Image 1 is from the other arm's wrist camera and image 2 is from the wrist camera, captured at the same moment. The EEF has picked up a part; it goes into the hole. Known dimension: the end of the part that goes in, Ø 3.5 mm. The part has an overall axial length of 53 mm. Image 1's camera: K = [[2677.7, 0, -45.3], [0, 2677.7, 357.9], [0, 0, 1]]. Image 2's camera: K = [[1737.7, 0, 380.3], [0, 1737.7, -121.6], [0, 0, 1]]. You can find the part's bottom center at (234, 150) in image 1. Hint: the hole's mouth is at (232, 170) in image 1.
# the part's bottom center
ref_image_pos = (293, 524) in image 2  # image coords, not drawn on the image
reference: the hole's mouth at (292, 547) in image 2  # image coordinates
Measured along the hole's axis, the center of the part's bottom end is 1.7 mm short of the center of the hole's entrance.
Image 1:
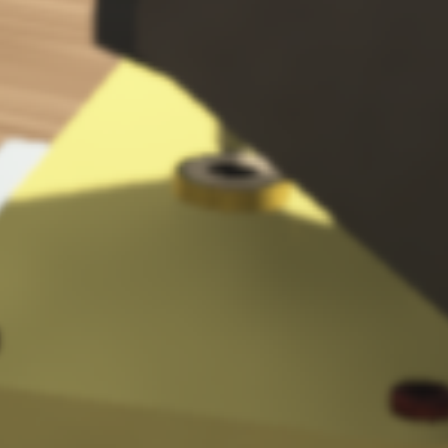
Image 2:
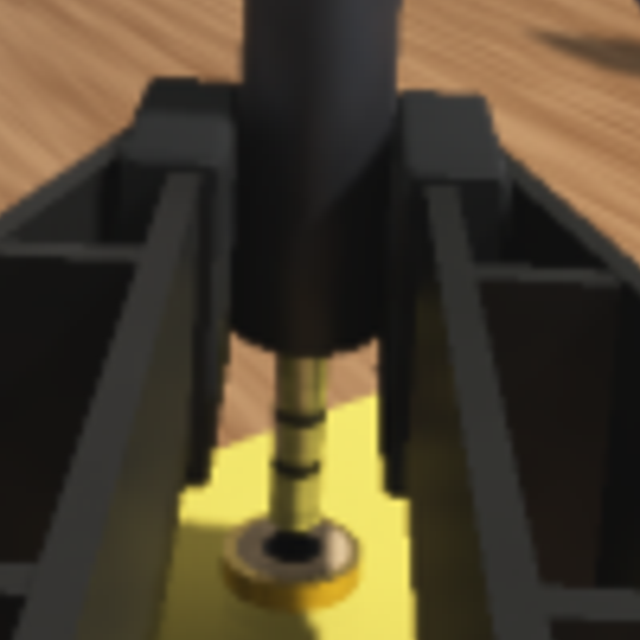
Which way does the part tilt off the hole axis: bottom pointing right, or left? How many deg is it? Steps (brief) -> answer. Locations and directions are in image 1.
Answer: Bottom at (234, 150)
10 mm back along its center line: (242, 25)
If it were straight, that would be at (242, 25)
The difference has a component of 0.0 px left
At about 13.21 px/mm, that's 0.0 / 13.21 = 0.0 mm
Its rear end leans asin(0.0 / 10) = 0° that way
So: 0°
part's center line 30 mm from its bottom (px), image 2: (318, 86)
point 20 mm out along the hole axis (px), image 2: (308, 261)
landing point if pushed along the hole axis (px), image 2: (292, 548)
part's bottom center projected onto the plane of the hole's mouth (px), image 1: (233, 171)

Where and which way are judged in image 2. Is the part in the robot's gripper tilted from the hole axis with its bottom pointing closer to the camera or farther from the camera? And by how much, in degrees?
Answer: 0°
